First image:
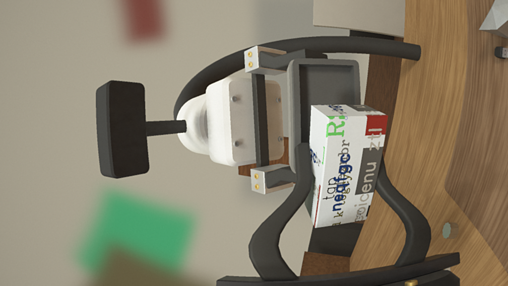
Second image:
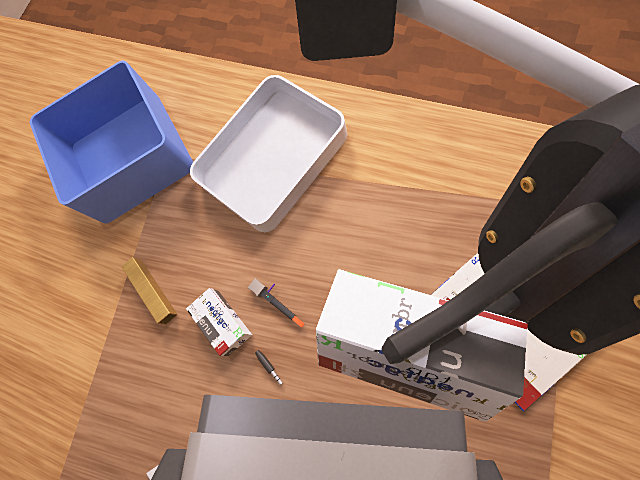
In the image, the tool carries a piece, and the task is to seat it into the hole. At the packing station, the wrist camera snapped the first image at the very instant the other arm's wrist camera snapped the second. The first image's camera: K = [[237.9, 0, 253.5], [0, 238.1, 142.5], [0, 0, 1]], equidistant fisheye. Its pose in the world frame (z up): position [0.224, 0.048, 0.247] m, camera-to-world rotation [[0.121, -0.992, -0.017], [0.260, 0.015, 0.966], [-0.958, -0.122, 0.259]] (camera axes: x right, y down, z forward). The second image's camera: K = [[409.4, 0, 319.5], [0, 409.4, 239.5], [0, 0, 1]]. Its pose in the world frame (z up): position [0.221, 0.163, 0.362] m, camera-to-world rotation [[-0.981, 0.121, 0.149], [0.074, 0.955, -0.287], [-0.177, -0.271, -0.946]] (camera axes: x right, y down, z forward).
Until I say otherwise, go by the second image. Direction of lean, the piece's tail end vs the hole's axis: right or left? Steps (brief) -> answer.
Leading end at [405, 379]
20 mm back along its center line: [419, 317]
If it were straight, that would be at [403, 311]
The difference has a component of 16.6 px right
At about 3.31 px/mm, that's 16.6 / 3.31 = 5.0 mm
Its tail end leans asin(5.0 / 20) = 14° that way, so its leading end points left
=> right

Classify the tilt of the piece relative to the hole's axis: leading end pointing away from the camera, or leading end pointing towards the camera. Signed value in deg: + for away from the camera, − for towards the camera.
-9

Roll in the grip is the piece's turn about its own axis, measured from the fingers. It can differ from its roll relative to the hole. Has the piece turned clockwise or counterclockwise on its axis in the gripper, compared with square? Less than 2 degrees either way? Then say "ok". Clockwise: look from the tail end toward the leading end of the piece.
ok

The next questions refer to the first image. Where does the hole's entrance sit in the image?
[329, 116]

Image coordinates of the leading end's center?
[334, 156]

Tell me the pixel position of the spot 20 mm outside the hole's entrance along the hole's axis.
[339, 116]

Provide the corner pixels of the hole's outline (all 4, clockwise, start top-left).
[298, 64], [353, 65], [354, 167], [300, 169]

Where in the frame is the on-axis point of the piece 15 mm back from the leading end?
[346, 170]

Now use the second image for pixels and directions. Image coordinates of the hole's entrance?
[332, 410]

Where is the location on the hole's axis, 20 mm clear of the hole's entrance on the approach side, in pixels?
[335, 337]

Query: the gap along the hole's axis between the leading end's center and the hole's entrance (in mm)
9.3

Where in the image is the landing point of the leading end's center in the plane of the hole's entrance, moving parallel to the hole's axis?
[406, 415]

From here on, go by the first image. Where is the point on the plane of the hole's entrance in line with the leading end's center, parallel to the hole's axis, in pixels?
[329, 154]

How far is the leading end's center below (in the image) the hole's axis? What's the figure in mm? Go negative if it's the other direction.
19.0

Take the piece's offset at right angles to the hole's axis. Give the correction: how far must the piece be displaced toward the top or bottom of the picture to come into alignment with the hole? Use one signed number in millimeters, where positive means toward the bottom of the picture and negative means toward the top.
-19.0 mm
